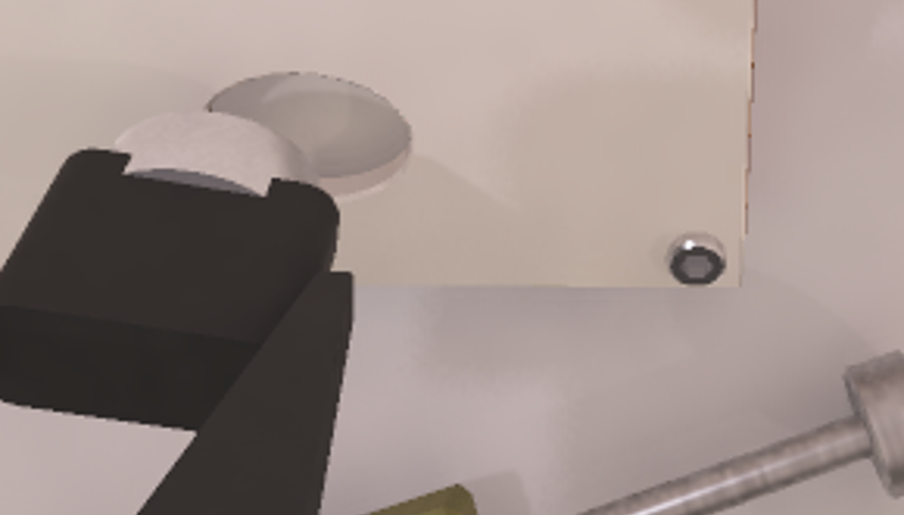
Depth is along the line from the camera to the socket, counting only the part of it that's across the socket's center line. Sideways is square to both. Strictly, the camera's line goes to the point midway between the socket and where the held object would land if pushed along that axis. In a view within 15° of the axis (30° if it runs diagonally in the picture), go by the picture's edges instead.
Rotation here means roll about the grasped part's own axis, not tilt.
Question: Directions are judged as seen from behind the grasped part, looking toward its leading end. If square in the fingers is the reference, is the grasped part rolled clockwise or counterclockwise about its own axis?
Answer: clockwise
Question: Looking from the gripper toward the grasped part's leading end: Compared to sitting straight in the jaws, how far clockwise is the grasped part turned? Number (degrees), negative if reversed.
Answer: 12
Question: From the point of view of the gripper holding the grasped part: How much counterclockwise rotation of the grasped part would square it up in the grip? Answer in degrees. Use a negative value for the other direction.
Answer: 12
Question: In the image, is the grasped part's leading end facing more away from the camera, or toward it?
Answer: away
